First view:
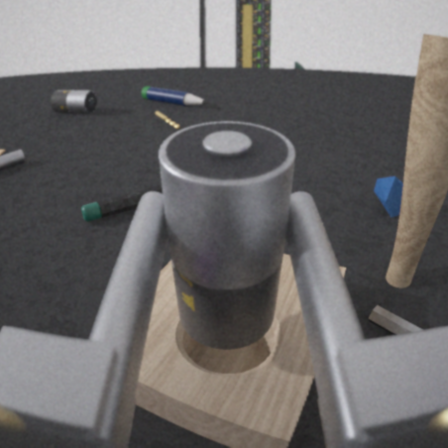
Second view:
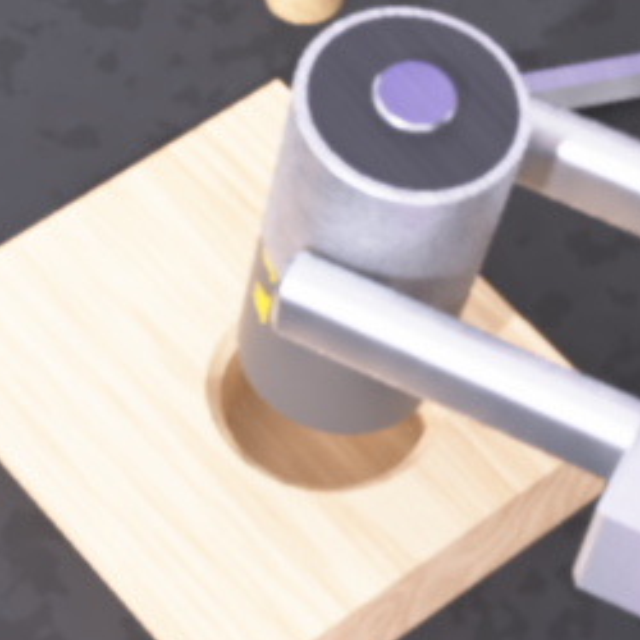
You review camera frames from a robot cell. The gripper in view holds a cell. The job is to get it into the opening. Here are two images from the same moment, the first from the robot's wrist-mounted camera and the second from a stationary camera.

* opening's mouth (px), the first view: (228, 332)
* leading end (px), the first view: (226, 310)
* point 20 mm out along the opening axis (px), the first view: (229, 284)
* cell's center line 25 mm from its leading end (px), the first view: (226, 244)
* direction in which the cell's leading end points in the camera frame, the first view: [0.00, 0.89, 0.46]
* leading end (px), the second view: (338, 346)
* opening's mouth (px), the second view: (326, 388)
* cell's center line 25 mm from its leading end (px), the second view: (373, 233)
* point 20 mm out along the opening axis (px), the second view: (337, 298)
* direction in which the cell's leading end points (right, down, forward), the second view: [-0.11, 0.46, 0.88]
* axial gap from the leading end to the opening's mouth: 11 mm
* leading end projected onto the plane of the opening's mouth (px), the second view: (332, 395)
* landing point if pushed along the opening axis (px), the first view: (226, 335)

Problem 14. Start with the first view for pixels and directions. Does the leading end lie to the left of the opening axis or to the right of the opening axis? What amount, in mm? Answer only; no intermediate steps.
1 mm left

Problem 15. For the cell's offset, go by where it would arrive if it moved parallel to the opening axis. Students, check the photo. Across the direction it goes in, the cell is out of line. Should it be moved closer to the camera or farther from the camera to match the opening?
Farther

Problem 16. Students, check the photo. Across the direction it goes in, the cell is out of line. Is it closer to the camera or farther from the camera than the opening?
Closer

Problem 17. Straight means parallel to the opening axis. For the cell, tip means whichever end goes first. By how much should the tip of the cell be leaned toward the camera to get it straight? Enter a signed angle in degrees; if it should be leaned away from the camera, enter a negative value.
6°
